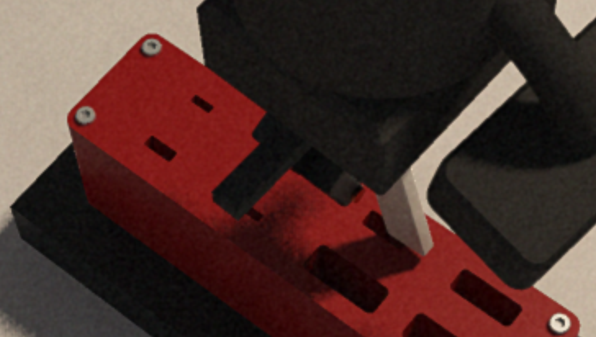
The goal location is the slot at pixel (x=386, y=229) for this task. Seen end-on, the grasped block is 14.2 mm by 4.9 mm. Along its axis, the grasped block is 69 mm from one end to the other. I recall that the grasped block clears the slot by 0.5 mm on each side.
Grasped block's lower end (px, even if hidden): (410, 239)
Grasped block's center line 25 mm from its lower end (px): (397, 196)
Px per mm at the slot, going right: 3.4
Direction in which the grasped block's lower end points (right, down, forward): [0.21, 0.59, 0.78]
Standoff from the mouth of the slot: 4 mm
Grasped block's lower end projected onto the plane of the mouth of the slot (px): (410, 245)
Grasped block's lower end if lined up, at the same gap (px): (387, 223)
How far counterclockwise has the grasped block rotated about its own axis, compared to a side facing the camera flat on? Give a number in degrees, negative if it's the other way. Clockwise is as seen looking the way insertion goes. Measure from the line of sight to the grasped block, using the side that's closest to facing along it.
36
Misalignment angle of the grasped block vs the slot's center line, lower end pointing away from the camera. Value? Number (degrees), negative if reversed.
-3
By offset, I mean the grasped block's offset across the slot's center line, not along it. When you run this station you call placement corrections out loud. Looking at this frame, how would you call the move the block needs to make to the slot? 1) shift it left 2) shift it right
1
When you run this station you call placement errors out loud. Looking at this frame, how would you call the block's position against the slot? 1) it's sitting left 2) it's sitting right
2
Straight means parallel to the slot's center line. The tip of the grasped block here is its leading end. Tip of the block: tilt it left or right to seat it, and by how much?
Left by 10°
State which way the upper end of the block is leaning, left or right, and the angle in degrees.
Left, 10 degrees
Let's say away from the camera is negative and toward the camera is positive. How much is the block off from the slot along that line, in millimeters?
+5 mm
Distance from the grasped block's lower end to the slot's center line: 9 mm
